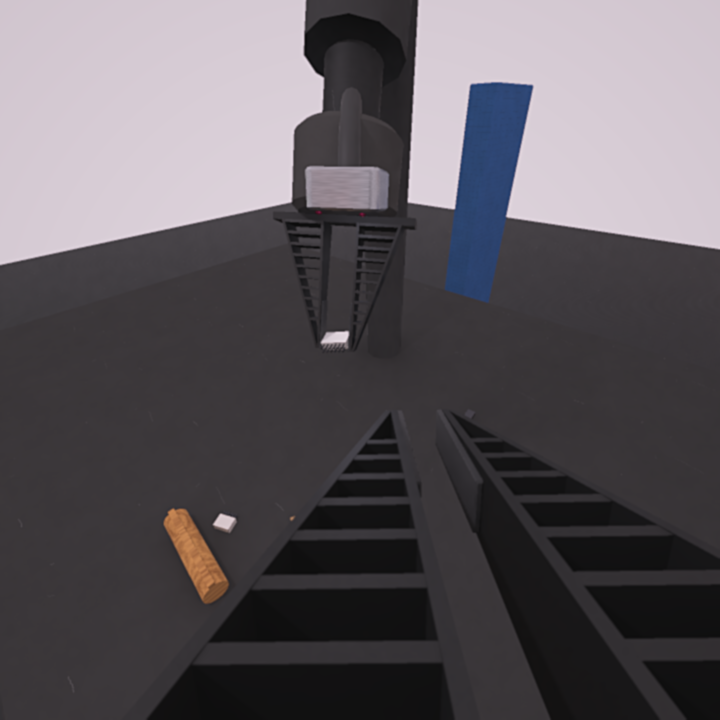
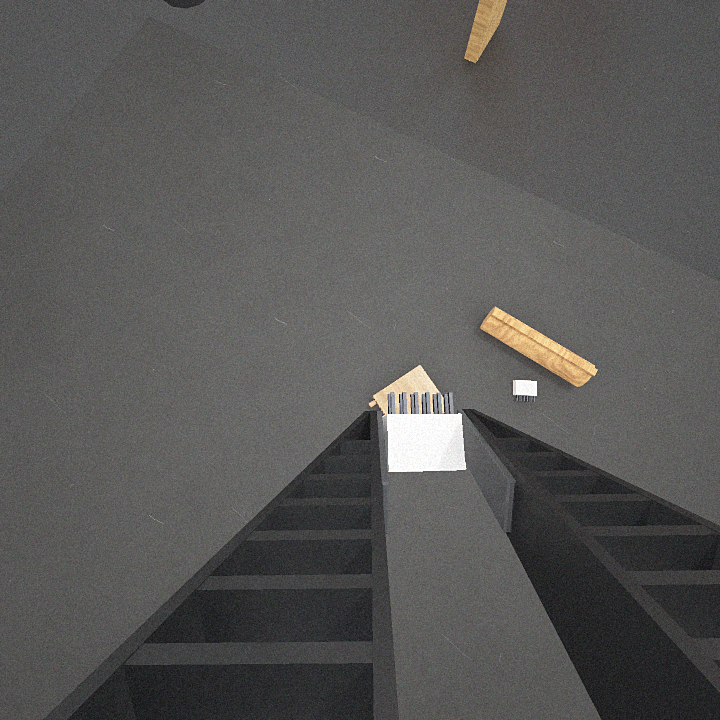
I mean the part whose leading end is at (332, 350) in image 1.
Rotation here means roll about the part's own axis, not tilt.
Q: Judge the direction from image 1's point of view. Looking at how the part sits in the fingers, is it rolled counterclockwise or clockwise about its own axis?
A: Counterclockwise
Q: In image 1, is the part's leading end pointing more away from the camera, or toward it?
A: Toward
